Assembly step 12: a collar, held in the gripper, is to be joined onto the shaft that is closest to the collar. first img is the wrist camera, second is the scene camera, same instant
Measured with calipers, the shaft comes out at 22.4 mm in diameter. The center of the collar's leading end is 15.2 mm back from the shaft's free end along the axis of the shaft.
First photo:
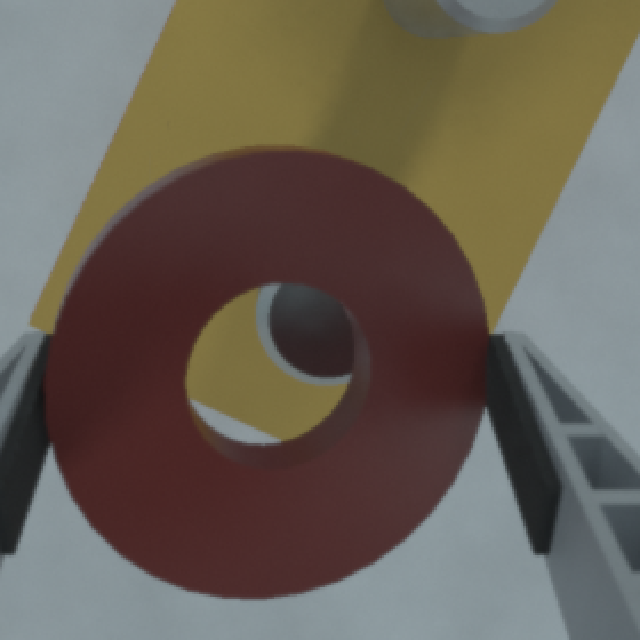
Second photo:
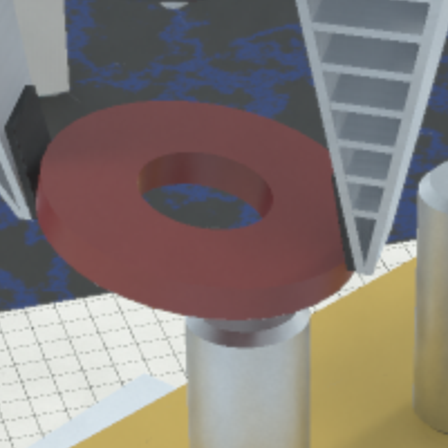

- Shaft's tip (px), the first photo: (327, 320)
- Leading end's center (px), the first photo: (270, 357)
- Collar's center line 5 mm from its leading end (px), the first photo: (277, 371)
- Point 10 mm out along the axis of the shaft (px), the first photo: (332, 344)
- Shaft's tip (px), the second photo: (247, 304)
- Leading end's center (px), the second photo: (198, 222)
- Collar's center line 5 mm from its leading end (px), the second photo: (203, 198)
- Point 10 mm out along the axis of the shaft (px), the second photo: (246, 256)
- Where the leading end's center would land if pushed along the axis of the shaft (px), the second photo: (200, 295)
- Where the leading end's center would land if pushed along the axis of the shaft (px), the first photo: (270, 319)

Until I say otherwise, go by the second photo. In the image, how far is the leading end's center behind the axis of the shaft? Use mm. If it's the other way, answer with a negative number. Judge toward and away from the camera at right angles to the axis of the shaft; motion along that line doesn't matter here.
3

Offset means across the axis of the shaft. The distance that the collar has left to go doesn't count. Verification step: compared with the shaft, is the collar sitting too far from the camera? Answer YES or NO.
YES

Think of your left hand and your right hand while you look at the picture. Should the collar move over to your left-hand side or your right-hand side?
It should move over to the right-hand side.

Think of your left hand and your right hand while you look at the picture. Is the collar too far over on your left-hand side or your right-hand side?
It's too far over on the left-hand side.

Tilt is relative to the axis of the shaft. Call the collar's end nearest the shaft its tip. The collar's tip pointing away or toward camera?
away

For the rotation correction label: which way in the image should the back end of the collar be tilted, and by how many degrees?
Left, 11.1°

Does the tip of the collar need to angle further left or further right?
Further right

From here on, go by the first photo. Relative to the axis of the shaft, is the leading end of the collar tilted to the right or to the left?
Left
